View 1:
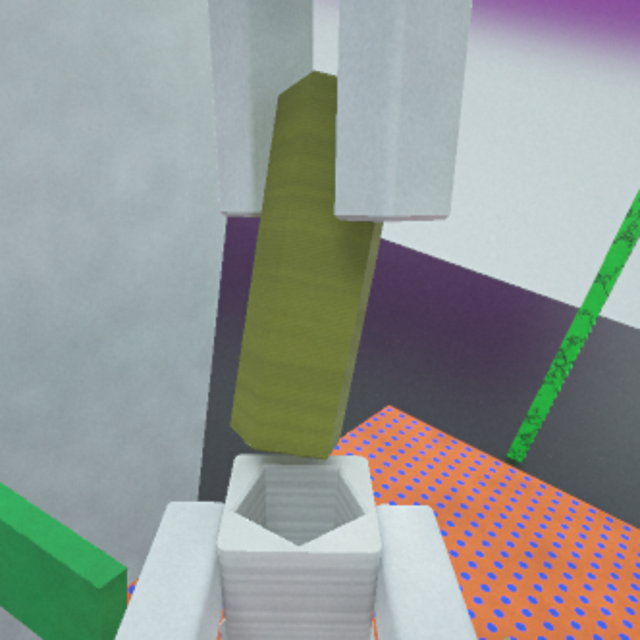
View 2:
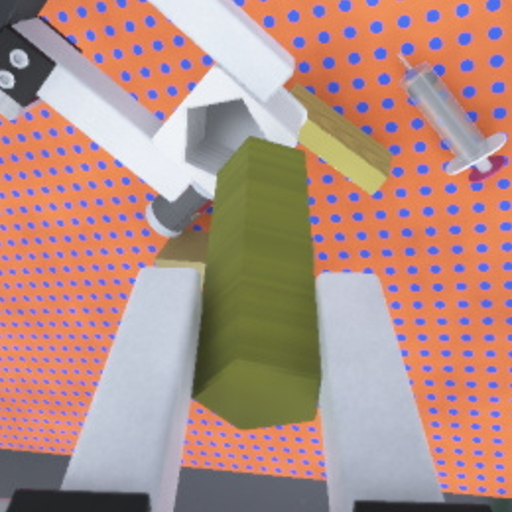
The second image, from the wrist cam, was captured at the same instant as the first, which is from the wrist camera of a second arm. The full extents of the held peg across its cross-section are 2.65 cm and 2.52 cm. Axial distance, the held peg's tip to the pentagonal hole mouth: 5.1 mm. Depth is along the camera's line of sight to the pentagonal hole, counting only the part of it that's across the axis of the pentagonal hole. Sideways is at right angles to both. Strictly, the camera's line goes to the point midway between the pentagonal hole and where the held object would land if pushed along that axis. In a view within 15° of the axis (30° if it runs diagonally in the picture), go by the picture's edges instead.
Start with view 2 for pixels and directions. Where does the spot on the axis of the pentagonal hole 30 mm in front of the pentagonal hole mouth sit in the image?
(200, 178)

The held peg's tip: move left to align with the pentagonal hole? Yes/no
Yes

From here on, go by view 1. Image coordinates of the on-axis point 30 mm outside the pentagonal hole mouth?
(302, 369)

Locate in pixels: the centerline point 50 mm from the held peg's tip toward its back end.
(326, 212)

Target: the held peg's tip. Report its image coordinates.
(286, 441)

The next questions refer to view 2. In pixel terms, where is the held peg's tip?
(265, 172)

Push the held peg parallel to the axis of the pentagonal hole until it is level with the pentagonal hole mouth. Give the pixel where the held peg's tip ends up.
(267, 166)

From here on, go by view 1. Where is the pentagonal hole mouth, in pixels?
(300, 497)

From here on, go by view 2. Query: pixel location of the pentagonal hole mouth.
(223, 141)

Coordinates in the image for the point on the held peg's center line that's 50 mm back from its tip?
(262, 312)

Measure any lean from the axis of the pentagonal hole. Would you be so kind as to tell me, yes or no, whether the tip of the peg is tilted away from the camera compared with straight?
No

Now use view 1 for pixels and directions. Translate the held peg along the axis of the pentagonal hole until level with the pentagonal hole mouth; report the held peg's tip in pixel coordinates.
(286, 459)

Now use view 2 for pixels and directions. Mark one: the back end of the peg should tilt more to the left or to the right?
left

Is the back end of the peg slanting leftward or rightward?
It slants rightward.

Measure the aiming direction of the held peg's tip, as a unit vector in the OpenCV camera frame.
[0.02, -0.66, 0.75]

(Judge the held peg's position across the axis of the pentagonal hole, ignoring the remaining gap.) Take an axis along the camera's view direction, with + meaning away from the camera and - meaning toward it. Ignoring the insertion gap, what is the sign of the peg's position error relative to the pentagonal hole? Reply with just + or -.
+

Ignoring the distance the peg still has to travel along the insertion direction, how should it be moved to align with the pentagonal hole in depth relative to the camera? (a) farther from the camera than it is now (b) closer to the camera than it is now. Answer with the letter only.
b

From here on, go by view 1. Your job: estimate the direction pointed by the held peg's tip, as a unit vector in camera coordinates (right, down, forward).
[-0.18, 0.95, 0.26]

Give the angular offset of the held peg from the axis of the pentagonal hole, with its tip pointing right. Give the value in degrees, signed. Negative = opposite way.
-9

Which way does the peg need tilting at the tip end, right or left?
Right
